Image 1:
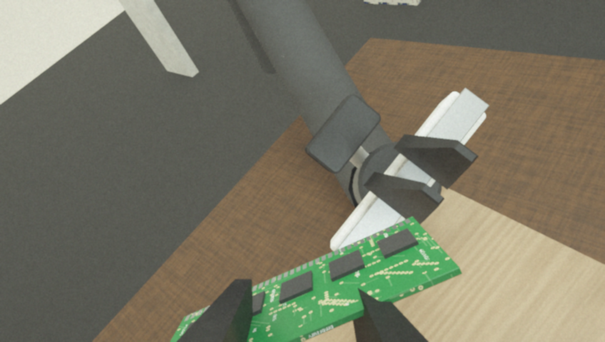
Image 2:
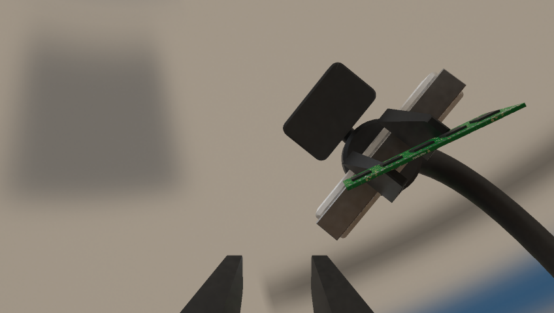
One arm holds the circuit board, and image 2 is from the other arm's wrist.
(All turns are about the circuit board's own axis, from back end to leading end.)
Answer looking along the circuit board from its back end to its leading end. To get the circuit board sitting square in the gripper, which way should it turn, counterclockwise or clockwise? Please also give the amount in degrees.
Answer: 25° clockwise

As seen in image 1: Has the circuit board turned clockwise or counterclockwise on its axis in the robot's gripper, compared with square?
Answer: counterclockwise

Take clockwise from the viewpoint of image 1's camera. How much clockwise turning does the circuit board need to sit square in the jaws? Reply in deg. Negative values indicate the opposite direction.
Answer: +25

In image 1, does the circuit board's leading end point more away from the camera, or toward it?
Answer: away
